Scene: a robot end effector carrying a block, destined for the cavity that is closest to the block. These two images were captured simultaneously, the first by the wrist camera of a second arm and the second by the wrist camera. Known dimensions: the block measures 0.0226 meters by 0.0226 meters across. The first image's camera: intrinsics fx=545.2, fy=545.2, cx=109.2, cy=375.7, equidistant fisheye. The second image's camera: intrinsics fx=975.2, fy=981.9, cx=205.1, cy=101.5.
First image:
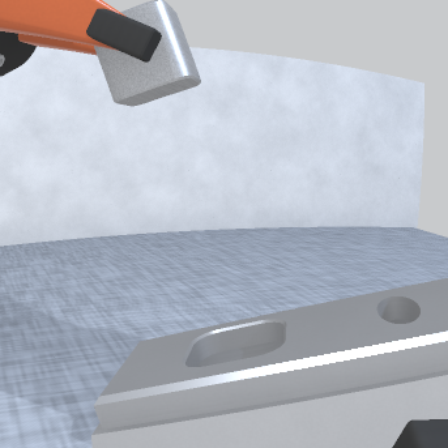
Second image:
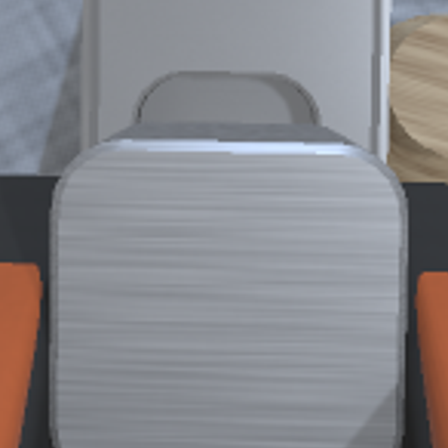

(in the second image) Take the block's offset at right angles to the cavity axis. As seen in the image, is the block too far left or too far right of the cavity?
Too far right
